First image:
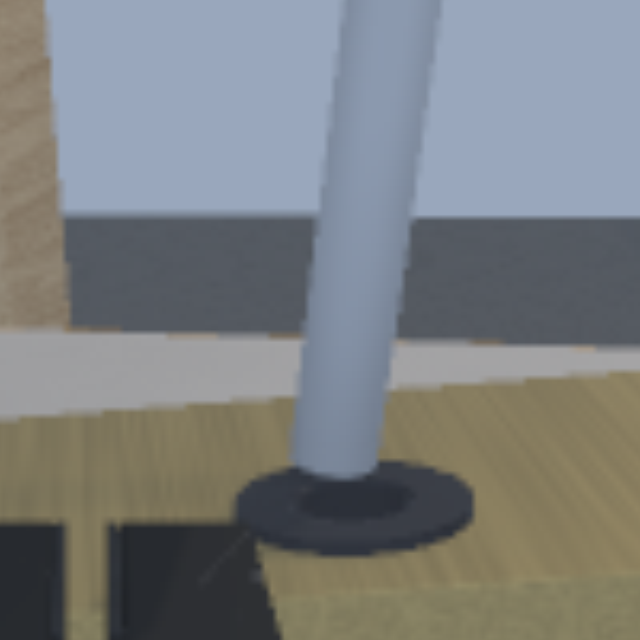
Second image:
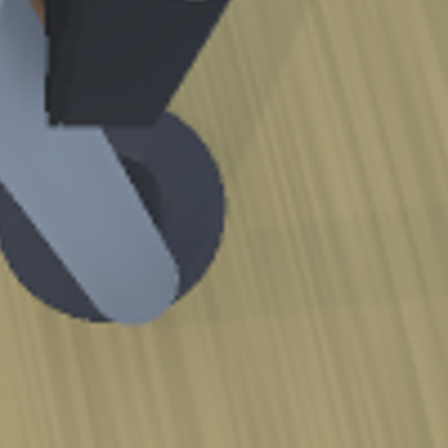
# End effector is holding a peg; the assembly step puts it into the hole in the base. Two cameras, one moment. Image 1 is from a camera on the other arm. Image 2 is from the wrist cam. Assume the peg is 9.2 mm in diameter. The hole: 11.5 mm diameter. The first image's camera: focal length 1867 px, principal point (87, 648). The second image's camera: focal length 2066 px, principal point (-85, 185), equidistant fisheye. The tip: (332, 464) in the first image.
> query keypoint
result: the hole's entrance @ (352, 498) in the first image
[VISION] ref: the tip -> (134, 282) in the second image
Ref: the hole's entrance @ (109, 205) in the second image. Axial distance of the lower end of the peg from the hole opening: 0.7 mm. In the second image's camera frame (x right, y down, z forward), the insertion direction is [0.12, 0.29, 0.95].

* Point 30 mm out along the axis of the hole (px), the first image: (347, 197)
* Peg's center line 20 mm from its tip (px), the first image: (357, 276)
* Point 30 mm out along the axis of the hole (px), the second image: (99, 112)
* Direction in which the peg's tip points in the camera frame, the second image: [0.26, 0.29, 0.92]
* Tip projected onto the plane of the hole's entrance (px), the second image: (134, 284)
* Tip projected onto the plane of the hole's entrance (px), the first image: (332, 470)
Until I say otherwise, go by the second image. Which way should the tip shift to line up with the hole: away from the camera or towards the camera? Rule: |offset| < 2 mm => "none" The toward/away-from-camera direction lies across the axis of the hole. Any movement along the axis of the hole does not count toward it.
Away
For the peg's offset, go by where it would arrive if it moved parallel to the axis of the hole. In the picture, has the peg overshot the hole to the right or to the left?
It has overshot to the right.
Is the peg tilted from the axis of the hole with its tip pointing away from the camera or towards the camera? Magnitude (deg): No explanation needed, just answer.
1° towards
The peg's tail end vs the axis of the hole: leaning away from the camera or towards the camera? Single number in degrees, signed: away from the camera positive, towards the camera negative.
1
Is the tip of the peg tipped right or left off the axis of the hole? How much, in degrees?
8° right
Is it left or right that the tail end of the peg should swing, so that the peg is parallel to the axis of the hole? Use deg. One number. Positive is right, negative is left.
8
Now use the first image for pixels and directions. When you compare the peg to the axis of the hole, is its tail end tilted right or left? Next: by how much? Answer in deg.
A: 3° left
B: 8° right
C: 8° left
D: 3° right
B
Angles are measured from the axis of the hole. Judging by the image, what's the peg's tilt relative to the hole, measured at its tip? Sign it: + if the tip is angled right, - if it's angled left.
-8°
